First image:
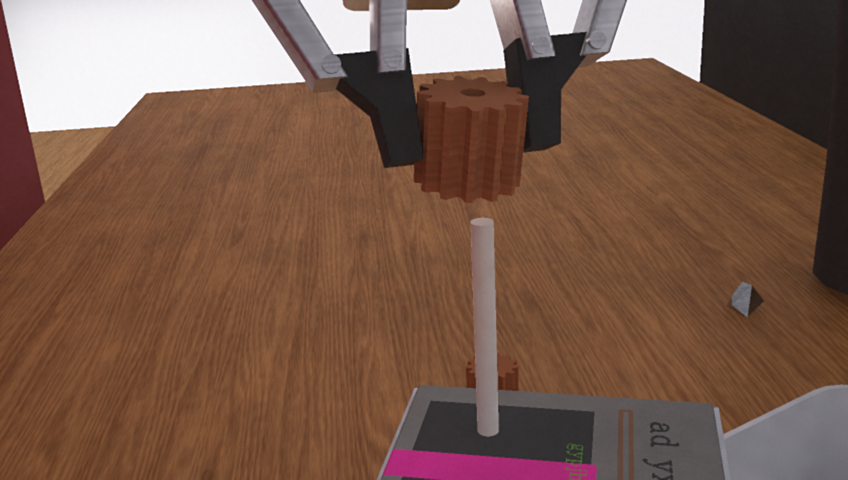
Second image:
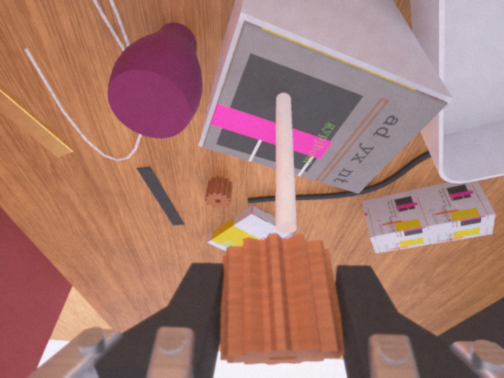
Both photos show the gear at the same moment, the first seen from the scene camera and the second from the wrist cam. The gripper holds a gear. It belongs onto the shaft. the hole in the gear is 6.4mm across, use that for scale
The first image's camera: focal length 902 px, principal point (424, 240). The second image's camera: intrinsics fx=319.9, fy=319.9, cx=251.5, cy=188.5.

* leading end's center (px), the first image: (466, 180)
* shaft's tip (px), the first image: (481, 221)
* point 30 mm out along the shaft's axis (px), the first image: (478, 110)
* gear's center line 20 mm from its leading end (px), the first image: (471, 107)
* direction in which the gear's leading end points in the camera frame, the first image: [-0.04, 0.89, 0.45]
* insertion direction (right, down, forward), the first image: [0.05, 0.93, 0.37]
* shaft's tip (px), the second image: (286, 228)
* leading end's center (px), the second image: (275, 256)
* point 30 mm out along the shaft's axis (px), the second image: (288, 337)
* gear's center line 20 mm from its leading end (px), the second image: (281, 338)
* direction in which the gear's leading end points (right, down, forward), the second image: [-0.03, -0.83, 0.56]
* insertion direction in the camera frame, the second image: [0.05, -0.76, 0.65]
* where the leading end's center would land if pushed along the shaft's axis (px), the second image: (275, 222)
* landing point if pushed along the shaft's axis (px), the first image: (467, 219)
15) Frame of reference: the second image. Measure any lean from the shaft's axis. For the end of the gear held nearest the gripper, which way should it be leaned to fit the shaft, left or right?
left
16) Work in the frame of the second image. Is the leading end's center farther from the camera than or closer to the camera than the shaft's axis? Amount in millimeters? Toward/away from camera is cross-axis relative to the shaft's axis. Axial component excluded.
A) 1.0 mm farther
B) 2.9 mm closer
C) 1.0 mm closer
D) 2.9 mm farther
B
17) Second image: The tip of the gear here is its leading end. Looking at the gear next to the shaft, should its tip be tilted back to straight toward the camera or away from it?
Its tip should be tilted back away from the camera.
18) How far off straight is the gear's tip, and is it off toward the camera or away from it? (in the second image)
6.6°, toward the camera
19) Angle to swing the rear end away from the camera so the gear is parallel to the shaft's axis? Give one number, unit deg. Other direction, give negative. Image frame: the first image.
5.3
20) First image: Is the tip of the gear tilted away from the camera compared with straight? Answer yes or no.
yes
